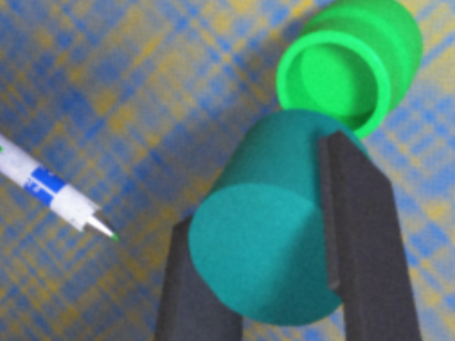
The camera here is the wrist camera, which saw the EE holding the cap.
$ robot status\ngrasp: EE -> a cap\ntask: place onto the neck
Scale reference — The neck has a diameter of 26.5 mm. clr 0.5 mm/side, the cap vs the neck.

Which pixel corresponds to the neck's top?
x=330, y=89
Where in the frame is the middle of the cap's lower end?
x=305, y=171
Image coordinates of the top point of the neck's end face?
x=331, y=34
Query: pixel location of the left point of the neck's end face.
x=277, y=82
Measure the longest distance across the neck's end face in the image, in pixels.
115 px
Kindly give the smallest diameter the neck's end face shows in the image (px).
103 px
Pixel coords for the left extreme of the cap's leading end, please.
x=238, y=163
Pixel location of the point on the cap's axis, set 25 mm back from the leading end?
x=274, y=241
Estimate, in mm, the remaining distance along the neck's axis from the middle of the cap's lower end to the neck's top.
3.2 mm
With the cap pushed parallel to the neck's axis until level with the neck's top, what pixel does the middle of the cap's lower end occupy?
x=309, y=165
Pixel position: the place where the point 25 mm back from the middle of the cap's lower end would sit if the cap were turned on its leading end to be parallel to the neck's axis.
x=266, y=226
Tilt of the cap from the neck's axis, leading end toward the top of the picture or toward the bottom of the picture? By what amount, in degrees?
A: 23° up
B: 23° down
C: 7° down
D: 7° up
D
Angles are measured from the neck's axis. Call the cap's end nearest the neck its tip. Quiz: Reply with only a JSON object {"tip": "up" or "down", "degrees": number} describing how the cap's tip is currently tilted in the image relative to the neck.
{"tip": "up", "degrees": 7}
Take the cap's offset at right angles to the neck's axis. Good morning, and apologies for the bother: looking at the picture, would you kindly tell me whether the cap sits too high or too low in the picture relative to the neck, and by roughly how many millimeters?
Too low, by 19.1 mm
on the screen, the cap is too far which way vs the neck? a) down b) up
a
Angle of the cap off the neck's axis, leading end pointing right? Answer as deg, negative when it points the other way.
-4
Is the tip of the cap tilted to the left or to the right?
The tip is tilted to the left.
